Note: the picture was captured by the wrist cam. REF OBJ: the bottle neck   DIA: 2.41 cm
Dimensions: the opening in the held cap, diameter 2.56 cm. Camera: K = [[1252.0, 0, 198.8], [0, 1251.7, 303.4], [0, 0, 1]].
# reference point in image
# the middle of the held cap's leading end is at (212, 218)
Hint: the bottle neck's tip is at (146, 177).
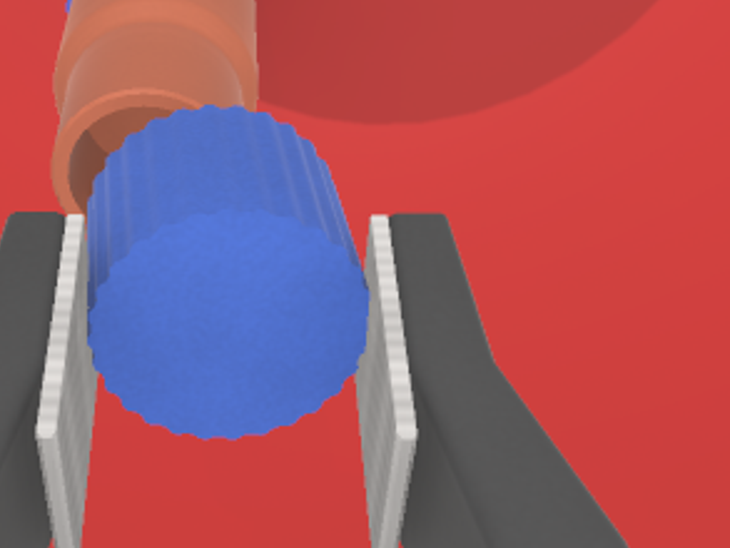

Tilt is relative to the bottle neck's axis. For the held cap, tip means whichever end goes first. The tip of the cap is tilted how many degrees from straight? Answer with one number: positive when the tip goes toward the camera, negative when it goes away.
-2°

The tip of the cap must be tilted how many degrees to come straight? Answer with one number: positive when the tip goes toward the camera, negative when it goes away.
+2°

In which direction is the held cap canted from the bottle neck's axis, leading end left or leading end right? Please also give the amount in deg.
Left, 5°

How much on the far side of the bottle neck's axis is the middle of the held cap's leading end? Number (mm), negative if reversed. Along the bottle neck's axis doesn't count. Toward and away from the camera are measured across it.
1

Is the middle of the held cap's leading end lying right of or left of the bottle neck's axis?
Right

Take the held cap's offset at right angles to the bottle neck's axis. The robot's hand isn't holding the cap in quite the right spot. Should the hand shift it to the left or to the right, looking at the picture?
It should shift it to the left.
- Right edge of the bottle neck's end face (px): (239, 183)
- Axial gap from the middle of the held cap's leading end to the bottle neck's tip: 8 mm
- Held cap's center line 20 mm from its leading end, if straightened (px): (210, 319)
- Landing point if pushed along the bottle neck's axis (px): (213, 185)
